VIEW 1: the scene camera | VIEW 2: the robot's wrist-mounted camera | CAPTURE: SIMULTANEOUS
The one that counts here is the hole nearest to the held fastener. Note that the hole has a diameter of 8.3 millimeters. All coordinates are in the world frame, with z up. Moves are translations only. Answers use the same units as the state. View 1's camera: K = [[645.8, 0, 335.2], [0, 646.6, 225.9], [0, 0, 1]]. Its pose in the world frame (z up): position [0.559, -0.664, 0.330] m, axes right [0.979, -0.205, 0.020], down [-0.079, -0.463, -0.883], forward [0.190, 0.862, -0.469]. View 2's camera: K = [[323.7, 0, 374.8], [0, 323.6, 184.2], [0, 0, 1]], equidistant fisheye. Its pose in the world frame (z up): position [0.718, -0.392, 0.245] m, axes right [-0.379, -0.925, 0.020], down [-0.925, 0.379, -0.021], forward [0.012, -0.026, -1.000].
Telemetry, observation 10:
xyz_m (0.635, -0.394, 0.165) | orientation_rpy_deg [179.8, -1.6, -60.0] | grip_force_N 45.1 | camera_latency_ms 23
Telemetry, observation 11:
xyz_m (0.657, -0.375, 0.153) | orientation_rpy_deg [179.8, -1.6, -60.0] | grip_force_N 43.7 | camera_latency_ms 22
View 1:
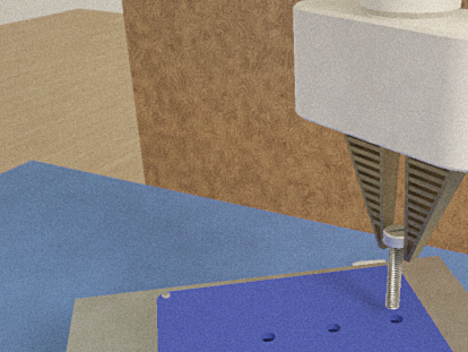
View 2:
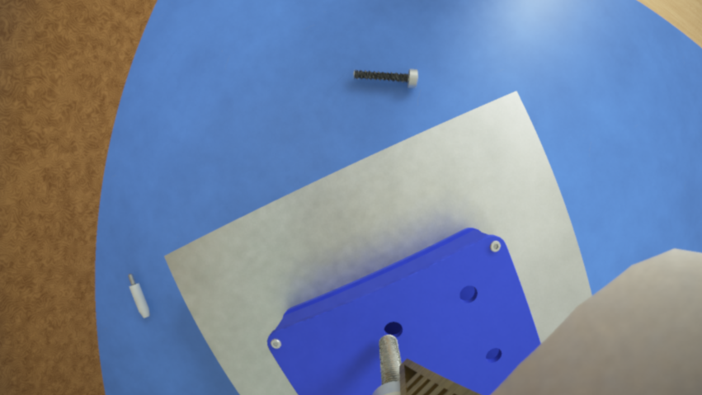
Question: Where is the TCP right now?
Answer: (0.657, -0.375, 0.153)

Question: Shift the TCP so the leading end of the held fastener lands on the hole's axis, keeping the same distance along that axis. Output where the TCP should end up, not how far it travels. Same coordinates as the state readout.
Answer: (0.659, -0.379, 0.153)
